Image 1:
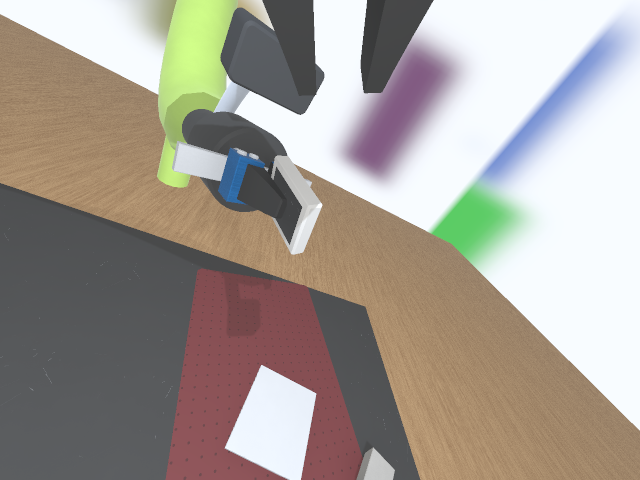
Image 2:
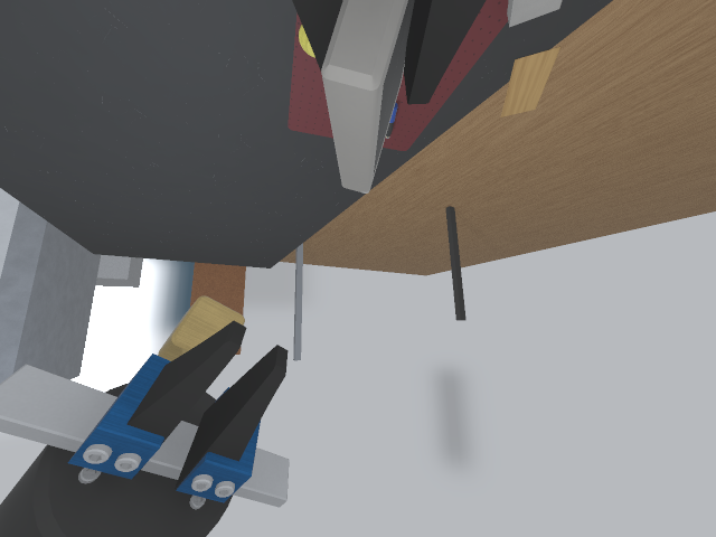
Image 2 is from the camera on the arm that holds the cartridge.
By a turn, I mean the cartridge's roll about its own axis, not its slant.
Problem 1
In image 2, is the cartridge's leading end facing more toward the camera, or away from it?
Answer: Away

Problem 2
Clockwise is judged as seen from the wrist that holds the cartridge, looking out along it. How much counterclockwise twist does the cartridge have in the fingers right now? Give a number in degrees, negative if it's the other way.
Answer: -18

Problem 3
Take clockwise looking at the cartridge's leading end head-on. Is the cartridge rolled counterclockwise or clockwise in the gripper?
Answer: Counterclockwise

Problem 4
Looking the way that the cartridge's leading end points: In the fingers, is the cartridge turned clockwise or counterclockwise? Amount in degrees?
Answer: Clockwise, 18 degrees
